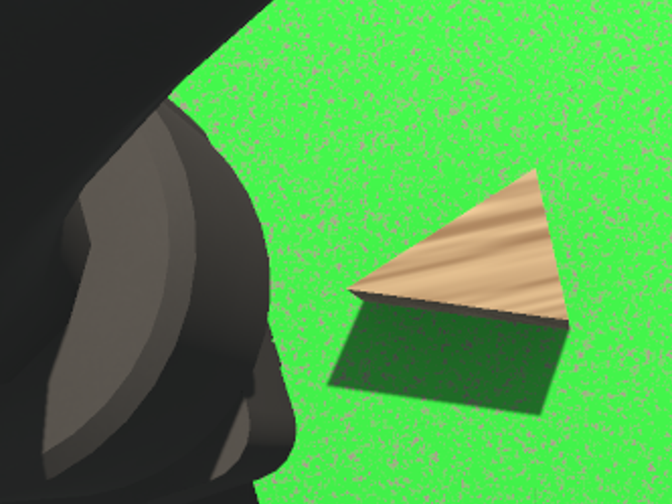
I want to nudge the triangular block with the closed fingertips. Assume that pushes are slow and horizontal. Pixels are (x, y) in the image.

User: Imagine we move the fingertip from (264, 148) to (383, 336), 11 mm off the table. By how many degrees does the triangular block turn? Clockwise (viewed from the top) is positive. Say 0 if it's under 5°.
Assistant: -33
